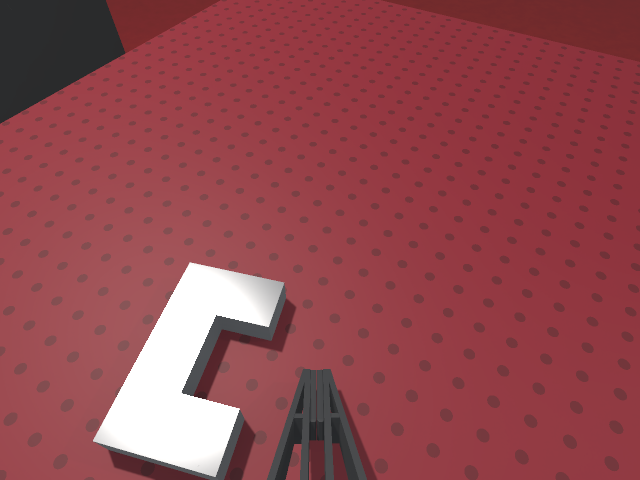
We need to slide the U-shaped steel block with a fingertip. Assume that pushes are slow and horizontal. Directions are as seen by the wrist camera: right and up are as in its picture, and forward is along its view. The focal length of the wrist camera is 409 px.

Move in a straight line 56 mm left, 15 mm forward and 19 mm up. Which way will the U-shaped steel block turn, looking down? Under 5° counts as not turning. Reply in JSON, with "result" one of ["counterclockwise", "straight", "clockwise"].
{"result": "counterclockwise"}
